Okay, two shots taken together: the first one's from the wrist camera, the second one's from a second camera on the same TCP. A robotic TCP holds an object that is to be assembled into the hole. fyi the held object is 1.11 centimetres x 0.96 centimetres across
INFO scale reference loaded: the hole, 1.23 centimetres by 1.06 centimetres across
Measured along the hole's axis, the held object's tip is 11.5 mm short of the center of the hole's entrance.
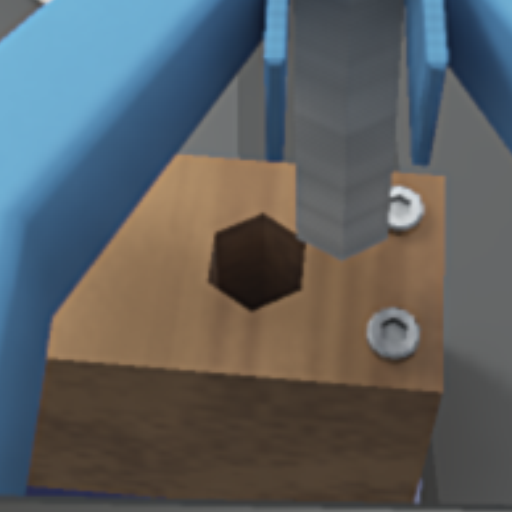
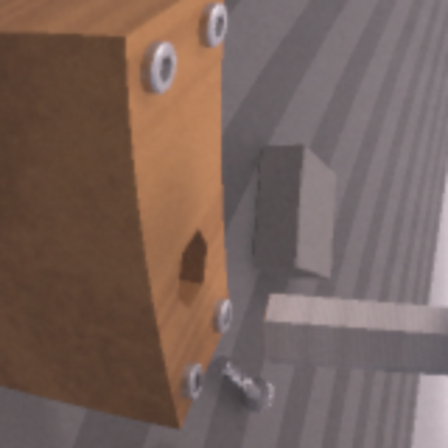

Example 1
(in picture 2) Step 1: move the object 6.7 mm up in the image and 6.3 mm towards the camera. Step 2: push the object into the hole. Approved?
Not yet. Swing the object's back end 6 degrees down in the image and 3 degrees towards the camera, pivoting on its tip. Turn it 4 degrees clockwise, as seen from its back end. Then make that move, and push it straight in.
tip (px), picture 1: [342, 218]
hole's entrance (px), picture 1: [257, 261]
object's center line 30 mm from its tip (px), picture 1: [347, 23]
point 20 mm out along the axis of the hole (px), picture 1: [255, 169]
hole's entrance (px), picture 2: [193, 269]
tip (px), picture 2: [267, 328]
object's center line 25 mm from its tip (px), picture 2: [429, 340]
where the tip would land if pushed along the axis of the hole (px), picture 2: [198, 316]
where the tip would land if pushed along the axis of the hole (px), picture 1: [337, 267]
